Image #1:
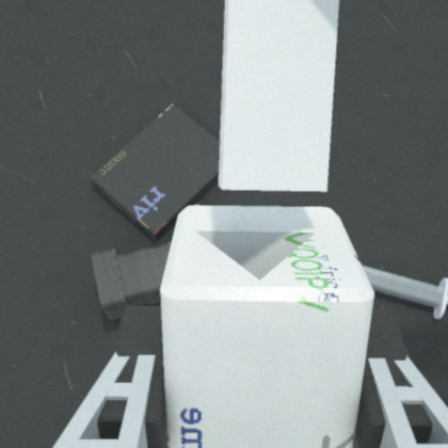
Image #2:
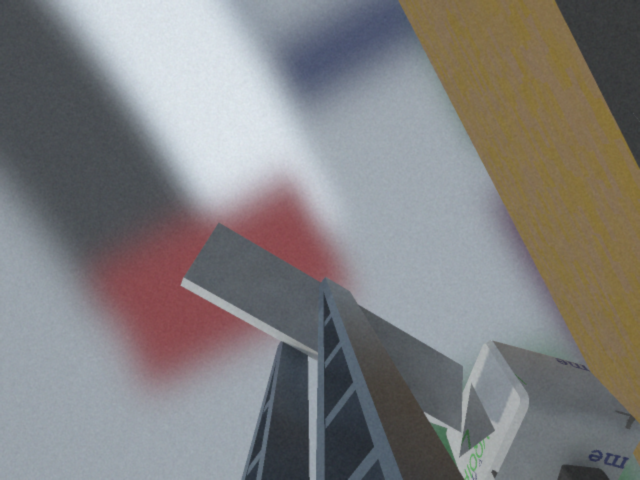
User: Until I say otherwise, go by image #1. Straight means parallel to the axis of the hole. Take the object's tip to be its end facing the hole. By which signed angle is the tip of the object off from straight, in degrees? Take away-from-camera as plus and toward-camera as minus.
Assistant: -17°
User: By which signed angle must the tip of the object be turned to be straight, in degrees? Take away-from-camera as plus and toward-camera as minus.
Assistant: +17°
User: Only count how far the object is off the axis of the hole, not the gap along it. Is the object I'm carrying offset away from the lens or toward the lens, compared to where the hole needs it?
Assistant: It's offset away from the lens.
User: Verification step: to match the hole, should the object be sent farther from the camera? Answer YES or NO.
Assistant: NO
